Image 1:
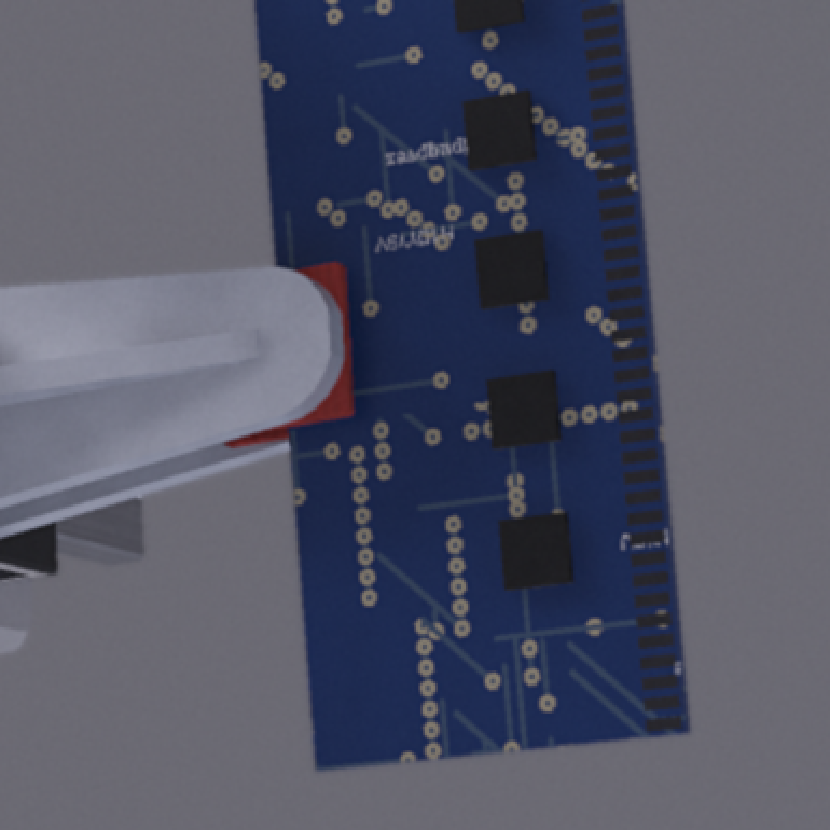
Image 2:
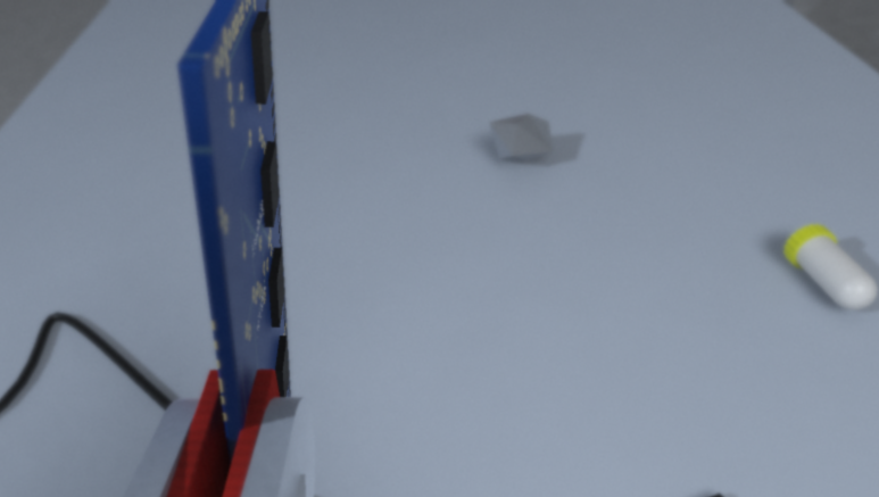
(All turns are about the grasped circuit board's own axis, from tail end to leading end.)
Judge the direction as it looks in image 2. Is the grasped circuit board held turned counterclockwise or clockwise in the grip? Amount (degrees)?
clockwise, 4.4°
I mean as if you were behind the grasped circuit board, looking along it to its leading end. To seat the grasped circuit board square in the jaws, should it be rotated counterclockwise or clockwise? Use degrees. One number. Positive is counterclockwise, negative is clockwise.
4.4
